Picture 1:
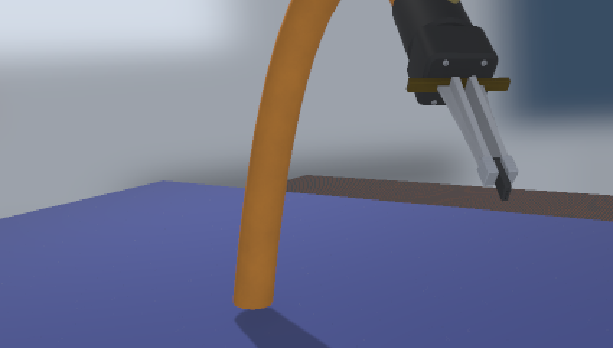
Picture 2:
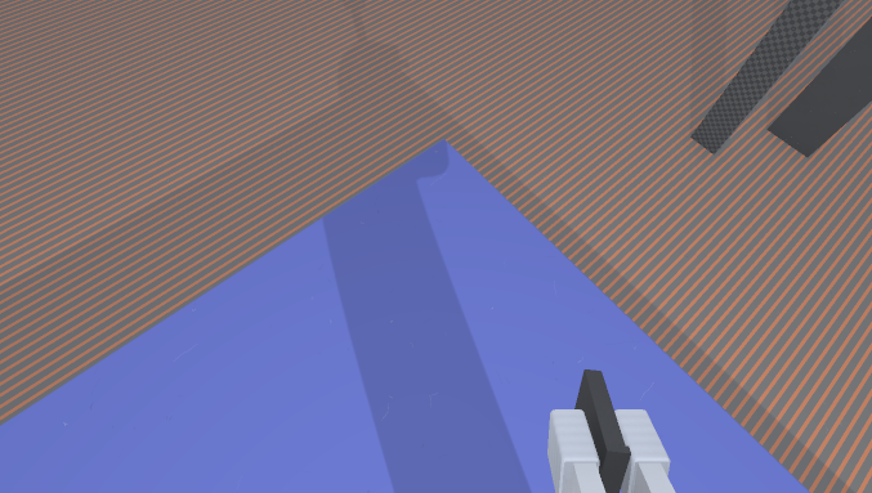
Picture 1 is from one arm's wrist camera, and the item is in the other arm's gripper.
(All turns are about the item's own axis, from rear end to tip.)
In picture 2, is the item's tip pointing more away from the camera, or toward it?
away

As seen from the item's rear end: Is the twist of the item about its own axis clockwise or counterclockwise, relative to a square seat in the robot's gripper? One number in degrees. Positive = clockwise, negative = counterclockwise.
6
